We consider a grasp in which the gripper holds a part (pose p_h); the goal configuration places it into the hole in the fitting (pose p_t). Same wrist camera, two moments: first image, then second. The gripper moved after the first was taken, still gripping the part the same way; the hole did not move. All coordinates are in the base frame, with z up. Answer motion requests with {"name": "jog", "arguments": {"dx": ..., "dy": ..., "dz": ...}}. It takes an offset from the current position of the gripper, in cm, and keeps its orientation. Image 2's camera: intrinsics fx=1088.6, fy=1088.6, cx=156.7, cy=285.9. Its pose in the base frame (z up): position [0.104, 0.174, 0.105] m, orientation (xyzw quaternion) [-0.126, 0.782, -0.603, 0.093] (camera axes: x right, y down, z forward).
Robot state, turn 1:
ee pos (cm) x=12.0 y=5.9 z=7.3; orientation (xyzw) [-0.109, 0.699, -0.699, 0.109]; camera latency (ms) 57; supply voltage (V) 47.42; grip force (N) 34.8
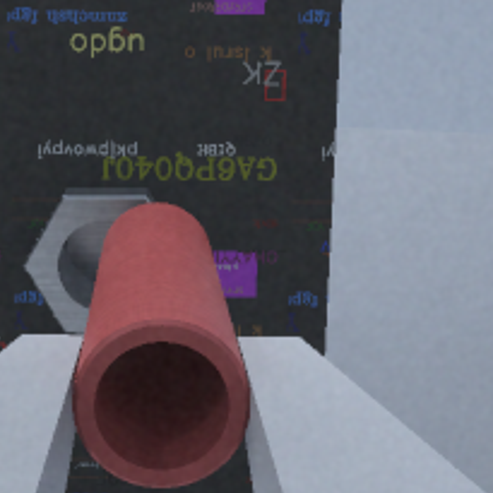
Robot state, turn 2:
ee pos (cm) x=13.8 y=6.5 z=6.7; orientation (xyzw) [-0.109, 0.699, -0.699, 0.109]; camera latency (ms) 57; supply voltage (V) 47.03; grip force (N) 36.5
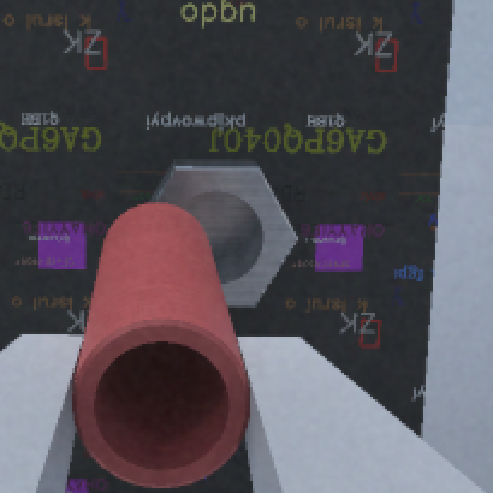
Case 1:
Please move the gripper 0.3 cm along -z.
{"name": "jog", "arguments": {"dx": 0.0, "dy": 0.0, "dz": -0.3}}

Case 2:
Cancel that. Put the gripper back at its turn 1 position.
{"name": "jog", "arguments": {"dx": -1.8, "dy": -0.6, "dz": 0.6}}

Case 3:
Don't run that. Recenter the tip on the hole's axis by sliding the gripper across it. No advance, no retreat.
{"name": "jog", "arguments": {"dx": -1.0, "dy": -0.3, "dz": -0.3}}
